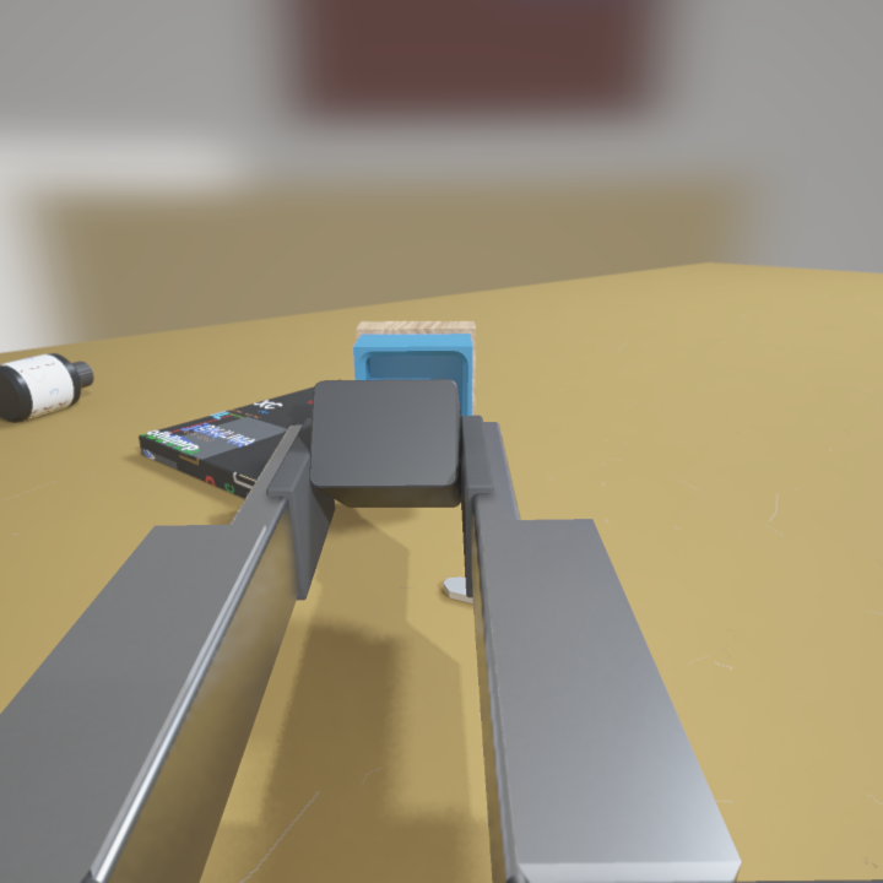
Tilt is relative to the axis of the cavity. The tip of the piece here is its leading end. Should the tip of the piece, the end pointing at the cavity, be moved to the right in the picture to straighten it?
No

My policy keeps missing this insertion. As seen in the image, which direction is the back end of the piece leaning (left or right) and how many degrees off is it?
Left, 8 degrees

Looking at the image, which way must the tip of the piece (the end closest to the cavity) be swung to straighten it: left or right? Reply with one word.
left

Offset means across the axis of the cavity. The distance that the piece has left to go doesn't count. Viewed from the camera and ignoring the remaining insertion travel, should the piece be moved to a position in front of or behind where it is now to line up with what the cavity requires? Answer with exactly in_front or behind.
in_front

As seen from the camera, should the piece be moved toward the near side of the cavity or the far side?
near

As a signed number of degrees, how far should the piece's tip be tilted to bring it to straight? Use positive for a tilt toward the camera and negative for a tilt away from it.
+32°

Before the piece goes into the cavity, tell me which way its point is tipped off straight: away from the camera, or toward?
Away
